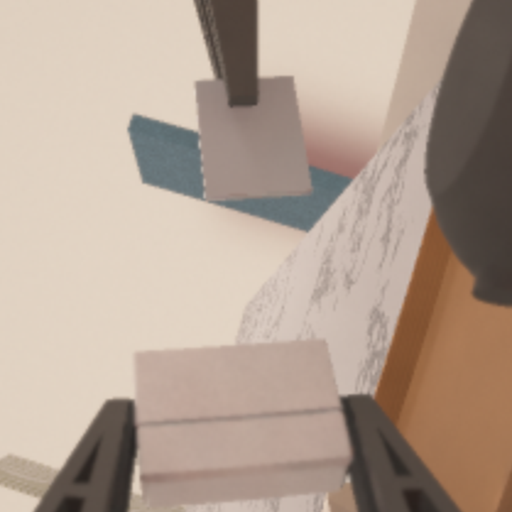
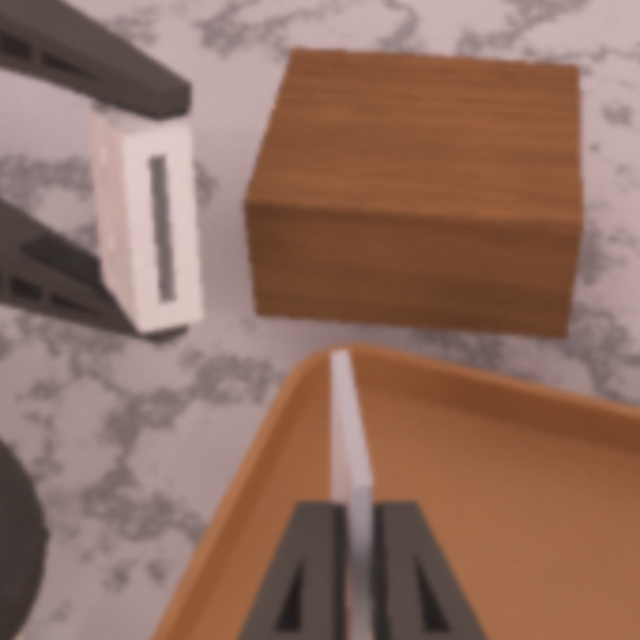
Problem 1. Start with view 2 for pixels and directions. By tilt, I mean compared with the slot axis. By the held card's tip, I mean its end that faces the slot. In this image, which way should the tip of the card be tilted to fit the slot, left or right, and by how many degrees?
Left, 20 degrees

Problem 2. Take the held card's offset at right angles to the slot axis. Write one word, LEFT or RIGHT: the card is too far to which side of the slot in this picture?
RIGHT

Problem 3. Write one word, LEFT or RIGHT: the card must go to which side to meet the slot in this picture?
LEFT

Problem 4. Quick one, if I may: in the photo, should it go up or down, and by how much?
Up, 12.8 mm

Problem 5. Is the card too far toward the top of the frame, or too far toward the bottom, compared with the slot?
Too far toward the bottom
